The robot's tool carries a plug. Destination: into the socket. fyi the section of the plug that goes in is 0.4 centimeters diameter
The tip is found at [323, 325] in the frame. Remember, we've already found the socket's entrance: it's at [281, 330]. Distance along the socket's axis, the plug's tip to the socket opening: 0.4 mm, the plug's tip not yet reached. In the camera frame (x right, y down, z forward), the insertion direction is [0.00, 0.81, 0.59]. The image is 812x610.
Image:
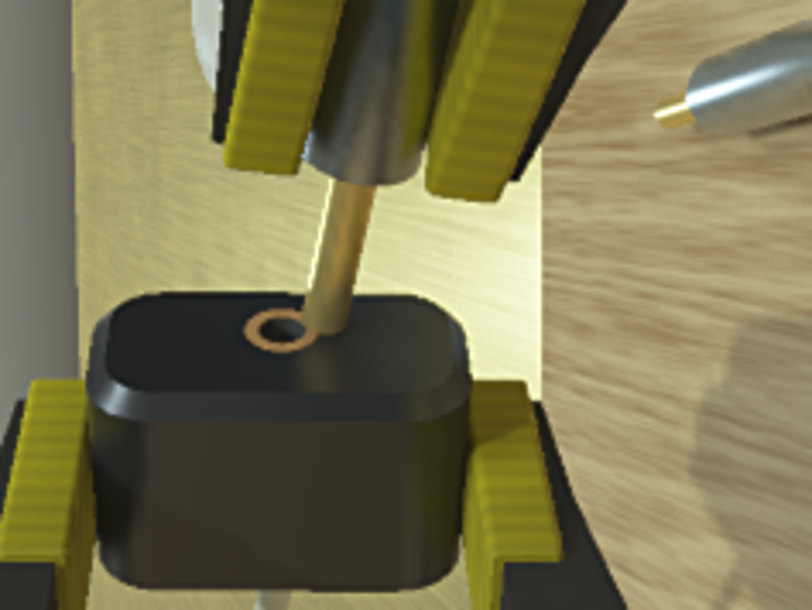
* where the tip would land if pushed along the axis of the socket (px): [322, 328]
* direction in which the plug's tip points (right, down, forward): [-0.15, 0.77, 0.62]
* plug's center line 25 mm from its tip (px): [375, 78]

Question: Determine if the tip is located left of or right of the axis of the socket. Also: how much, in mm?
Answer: right, 4 mm

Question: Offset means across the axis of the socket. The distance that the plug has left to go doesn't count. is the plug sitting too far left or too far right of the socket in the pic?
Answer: too far right

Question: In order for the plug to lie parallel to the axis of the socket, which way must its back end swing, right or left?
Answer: left

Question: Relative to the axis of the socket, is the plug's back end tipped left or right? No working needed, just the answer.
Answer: right
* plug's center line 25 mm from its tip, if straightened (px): [326, 67]

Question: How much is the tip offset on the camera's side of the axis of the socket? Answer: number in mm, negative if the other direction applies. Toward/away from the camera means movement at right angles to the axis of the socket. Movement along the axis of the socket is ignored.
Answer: 0
